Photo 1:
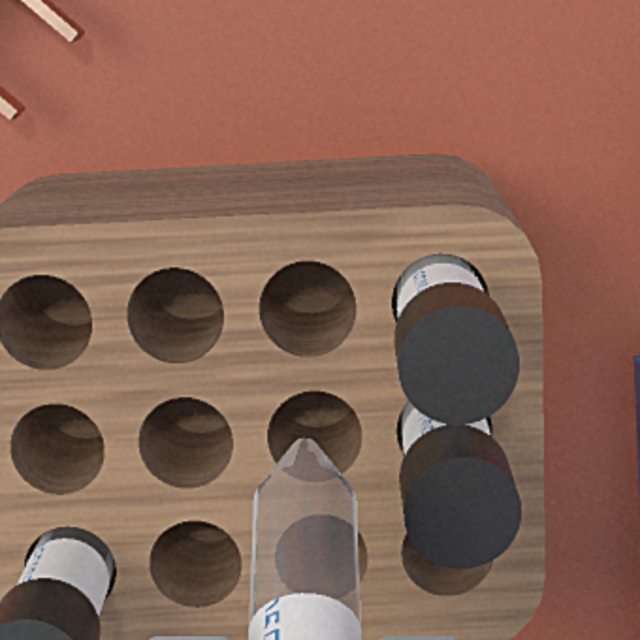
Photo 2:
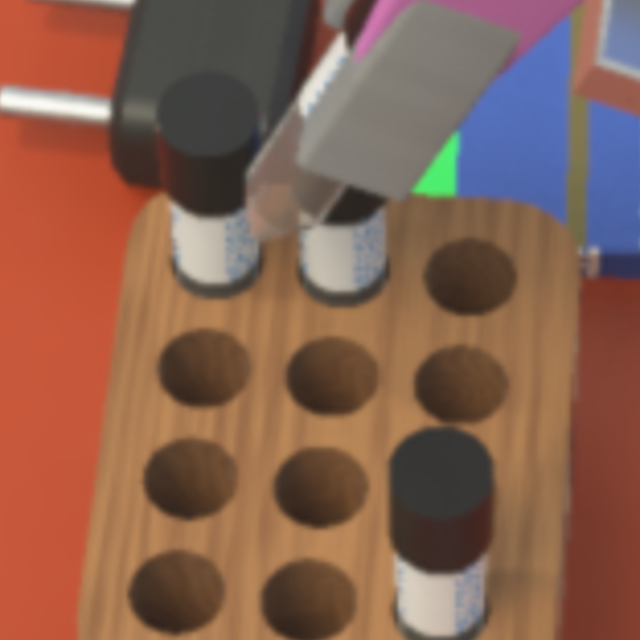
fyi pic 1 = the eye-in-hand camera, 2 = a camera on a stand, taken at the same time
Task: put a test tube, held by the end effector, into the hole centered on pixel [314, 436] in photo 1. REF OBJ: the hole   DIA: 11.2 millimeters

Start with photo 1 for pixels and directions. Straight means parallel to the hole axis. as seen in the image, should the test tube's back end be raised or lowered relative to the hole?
it should be raised.

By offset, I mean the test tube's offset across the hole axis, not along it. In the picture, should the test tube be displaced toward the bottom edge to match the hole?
Yes

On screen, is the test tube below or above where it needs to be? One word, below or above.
above

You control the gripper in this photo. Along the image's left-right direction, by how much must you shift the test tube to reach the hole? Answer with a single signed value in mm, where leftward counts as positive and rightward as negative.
-1 mm
